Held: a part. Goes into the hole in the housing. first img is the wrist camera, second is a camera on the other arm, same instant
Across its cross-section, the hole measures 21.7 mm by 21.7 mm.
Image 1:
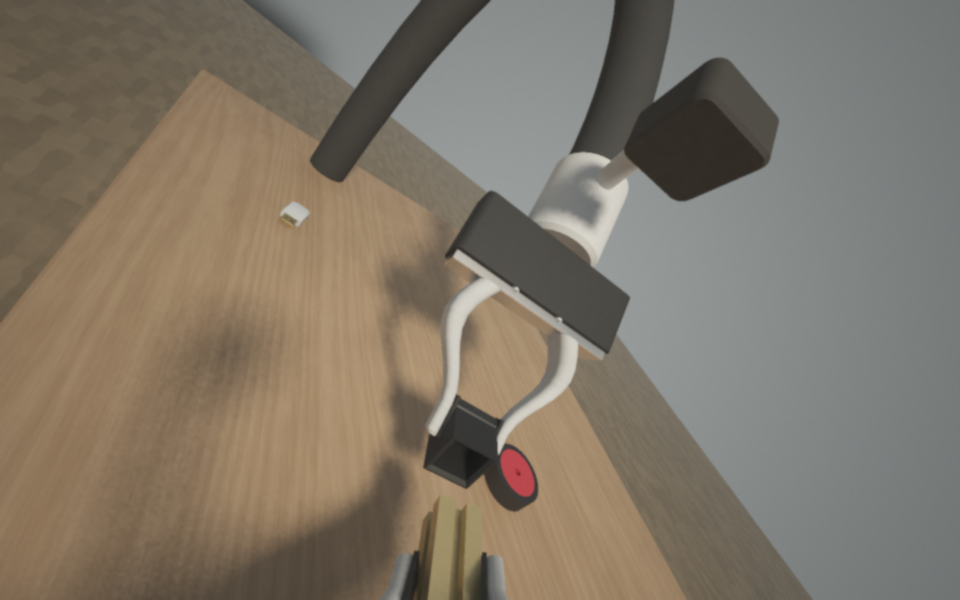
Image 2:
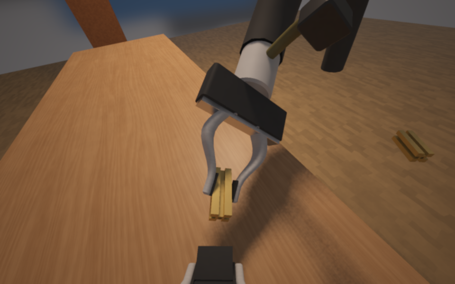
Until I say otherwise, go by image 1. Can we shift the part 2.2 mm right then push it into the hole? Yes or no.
No. Turn the part 11° clockwise, as seen from its tail end. Then make that move, and push it straight in.

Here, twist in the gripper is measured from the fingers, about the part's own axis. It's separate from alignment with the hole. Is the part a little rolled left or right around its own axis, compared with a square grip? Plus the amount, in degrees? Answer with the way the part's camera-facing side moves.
Right, 25°

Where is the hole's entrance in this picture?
[460, 464]

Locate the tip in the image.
[452, 514]

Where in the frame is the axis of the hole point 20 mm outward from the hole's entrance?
[457, 502]

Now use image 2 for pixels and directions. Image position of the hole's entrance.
[216, 249]

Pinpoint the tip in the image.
[219, 218]

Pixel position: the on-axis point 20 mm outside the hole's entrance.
[217, 224]

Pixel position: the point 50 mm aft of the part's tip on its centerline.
[221, 173]

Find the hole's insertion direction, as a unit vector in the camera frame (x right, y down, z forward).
[-0.01, 0.74, -0.67]

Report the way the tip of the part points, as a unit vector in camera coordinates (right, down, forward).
[-0.01, 0.74, -0.67]

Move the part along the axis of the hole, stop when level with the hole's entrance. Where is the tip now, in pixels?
[218, 249]

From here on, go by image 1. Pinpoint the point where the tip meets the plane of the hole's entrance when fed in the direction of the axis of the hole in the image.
[456, 463]
